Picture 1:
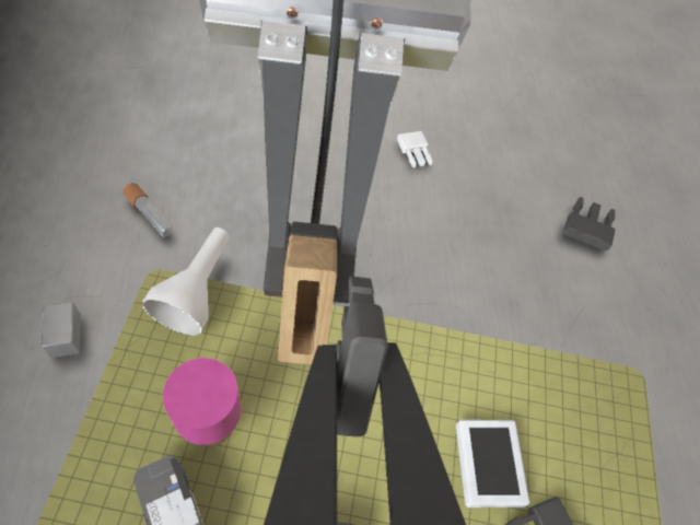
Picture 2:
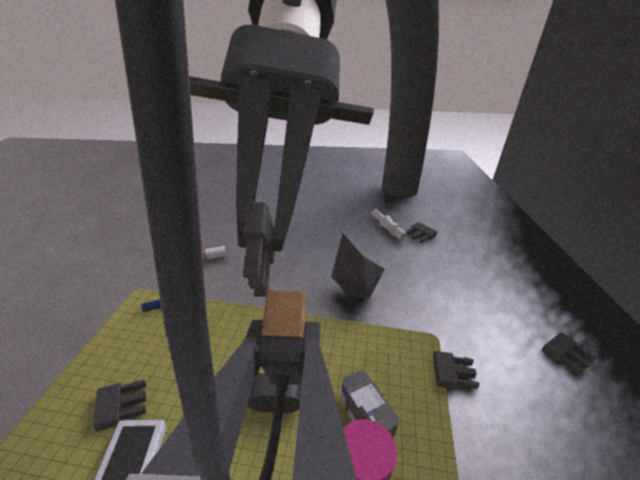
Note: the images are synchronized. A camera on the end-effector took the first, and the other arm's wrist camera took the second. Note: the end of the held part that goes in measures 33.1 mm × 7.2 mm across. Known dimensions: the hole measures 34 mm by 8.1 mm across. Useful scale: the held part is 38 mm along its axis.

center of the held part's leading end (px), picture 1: [353, 314]
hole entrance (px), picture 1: [305, 319]
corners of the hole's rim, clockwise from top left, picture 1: [297, 279], [321, 281], [312, 355], [291, 353]
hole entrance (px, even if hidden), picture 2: [288, 308]
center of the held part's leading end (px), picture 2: [256, 286]
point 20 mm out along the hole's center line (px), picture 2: [291, 272]
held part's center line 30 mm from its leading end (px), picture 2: [261, 233]
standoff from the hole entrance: 7 mm
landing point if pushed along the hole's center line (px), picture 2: [254, 299]
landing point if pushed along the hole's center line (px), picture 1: [353, 302]
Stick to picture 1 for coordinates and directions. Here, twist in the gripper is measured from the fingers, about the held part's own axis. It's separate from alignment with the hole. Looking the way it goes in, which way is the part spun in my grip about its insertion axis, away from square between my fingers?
Clockwise
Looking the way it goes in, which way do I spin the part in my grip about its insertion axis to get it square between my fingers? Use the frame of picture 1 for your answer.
Counterclockwise
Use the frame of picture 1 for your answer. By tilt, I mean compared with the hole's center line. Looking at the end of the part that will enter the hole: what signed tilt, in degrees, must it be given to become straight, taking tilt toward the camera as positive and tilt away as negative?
4°
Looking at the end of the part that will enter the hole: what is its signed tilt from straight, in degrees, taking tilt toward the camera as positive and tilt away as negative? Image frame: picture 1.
-4°
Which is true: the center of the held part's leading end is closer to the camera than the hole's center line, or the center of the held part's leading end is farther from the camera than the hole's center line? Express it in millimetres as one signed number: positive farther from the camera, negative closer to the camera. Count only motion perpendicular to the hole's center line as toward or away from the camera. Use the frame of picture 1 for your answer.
-8
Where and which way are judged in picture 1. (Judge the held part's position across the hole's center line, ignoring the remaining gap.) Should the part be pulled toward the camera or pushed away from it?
pushed
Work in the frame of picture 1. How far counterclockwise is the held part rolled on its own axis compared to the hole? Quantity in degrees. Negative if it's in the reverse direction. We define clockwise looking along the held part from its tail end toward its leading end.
-2
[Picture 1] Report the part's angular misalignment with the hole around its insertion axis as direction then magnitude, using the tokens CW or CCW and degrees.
CW 2
